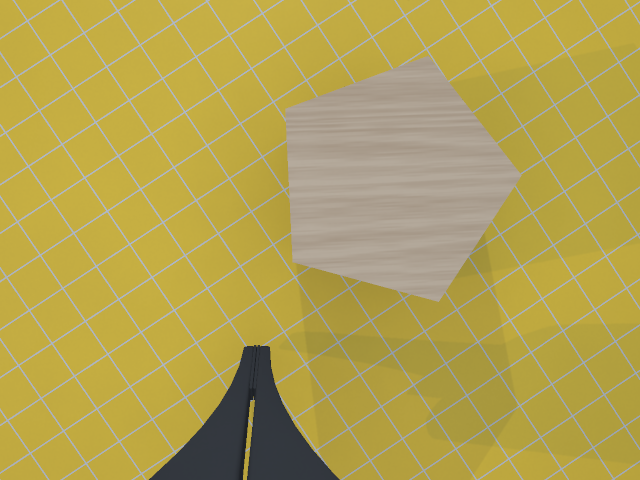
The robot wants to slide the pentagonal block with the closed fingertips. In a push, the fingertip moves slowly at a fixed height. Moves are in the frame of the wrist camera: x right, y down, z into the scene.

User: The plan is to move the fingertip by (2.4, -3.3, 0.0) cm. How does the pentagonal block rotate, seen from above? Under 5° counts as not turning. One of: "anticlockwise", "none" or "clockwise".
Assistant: none

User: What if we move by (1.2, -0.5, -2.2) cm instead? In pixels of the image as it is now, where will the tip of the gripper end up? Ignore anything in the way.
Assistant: (295, 350)
